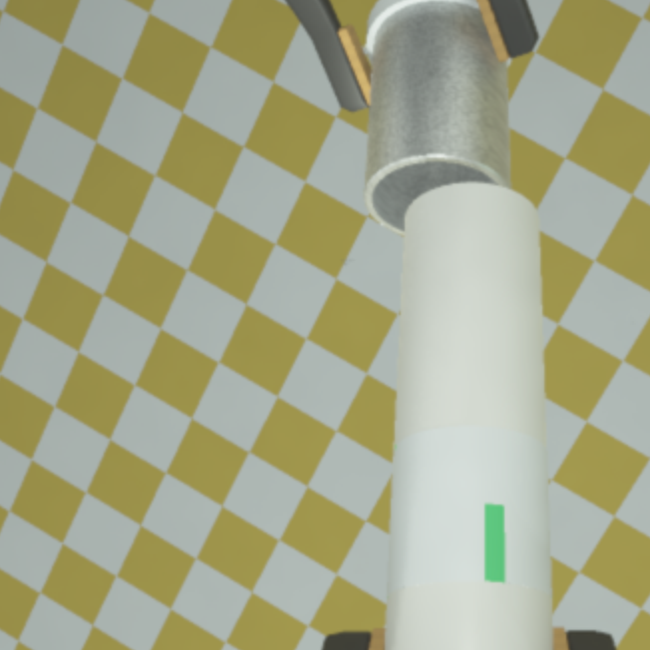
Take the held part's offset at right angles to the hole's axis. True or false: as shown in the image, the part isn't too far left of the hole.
True

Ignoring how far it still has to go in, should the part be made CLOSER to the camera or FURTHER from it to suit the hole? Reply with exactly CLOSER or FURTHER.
FURTHER
